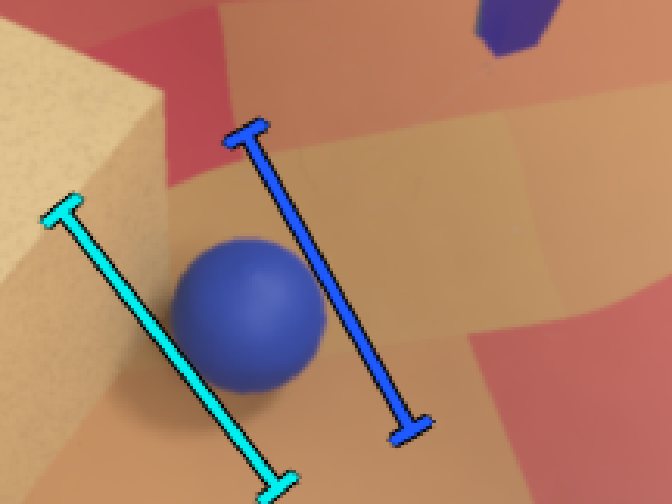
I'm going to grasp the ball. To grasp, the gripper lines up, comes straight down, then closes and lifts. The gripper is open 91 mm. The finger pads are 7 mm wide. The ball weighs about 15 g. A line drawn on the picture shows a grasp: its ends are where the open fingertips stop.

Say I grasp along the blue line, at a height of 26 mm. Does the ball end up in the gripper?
No
